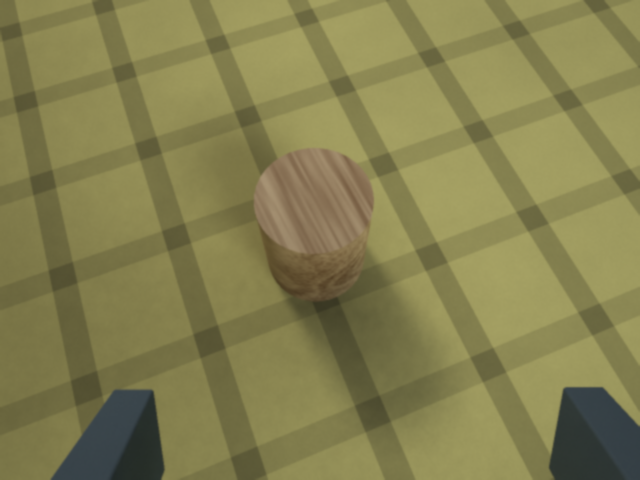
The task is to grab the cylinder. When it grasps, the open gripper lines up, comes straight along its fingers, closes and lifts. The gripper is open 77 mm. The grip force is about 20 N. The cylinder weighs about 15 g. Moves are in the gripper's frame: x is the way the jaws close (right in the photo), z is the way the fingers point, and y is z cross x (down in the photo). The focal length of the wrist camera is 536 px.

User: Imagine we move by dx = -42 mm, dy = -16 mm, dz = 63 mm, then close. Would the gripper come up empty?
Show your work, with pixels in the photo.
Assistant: Open fingertips: [69, 240] and [331, 238]
Their height above the table: 10 mm
Way in: a finger hits the cylinder at [334, 249].
Answer: Yes
